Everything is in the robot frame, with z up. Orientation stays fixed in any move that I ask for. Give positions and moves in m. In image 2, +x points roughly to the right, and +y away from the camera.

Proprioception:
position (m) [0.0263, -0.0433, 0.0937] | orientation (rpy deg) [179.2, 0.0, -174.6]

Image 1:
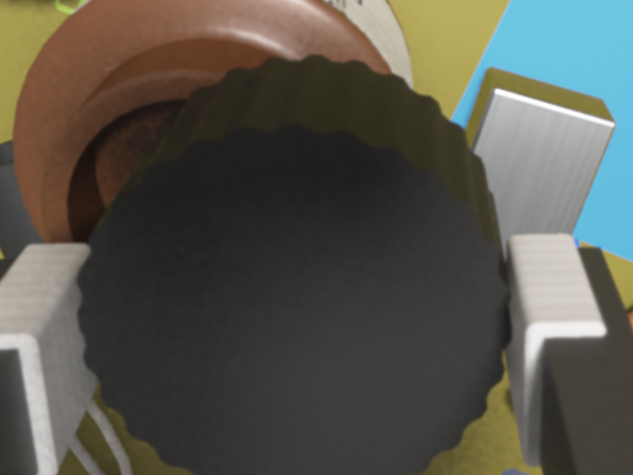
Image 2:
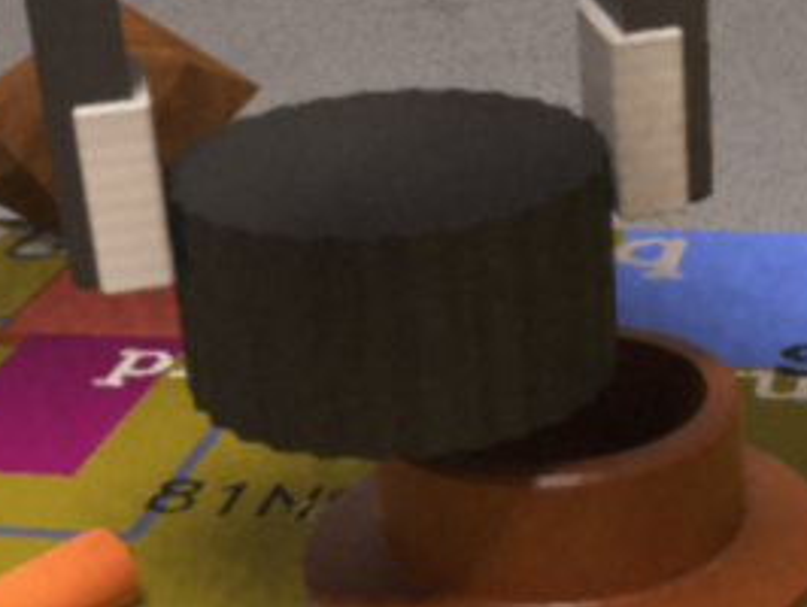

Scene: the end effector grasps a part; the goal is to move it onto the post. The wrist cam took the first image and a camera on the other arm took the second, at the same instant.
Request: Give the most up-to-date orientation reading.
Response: [179.2, 0.0, -174.6]
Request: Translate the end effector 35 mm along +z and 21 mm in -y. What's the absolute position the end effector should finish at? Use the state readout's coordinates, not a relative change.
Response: [0.0263, -0.0643, 0.1287]
